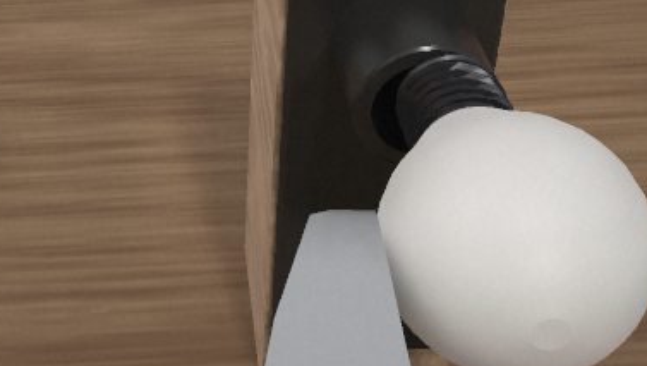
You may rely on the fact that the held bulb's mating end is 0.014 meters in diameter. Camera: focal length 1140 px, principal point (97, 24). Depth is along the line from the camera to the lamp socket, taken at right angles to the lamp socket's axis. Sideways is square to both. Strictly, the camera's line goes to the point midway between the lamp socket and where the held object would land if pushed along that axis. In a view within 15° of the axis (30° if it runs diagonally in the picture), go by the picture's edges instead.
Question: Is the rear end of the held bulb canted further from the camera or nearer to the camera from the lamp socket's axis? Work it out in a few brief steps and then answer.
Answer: Leading end at (446, 97)
30 mm back along its center line: (508, 236)
If it were straight, that would be at (509, 250)
The difference has a component of 12.5 px nearer to the camera
At about 6.82 px/mm, that's 12.5 / 6.82 = 1.8 mm
Its rear end leans asin(1.8 / 30) = 3° that way, so its leading end points further from the camera
So: nearer
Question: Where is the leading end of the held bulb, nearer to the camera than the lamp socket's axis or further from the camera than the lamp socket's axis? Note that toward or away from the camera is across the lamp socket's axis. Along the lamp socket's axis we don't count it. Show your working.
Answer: Leading end at (446, 97), lamp socket at (426, 109)
Gap along the axis ≈ 0.5 mm
Pushed straight in, it lands at (445, 94)
Its miss has a component of 8.2 px nearer to the camera
Scale that way ≈ 6.06 px/mm
Offset = 8.2 / 6.06 = 1.4 mm
So: nearer
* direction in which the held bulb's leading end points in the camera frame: [0.05, -0.45, 0.89]
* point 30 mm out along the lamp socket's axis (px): (484, 263)
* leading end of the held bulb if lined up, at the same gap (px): (427, 112)
